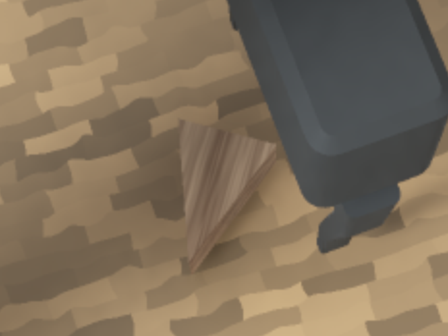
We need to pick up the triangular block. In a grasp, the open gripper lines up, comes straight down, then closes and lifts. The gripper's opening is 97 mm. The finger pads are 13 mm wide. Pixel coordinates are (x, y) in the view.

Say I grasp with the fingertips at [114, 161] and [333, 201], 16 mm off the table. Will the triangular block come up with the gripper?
Yes
